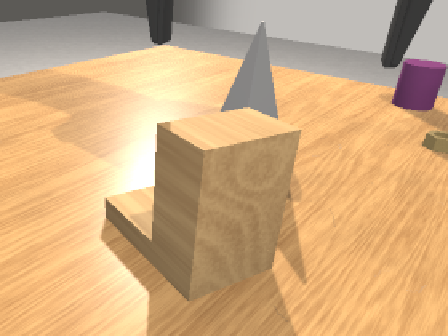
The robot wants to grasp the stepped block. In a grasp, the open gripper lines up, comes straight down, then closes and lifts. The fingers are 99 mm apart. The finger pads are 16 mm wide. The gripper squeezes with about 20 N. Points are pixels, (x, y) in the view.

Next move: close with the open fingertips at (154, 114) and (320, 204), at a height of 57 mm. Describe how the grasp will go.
It's held firmly, and lifts cleanly.
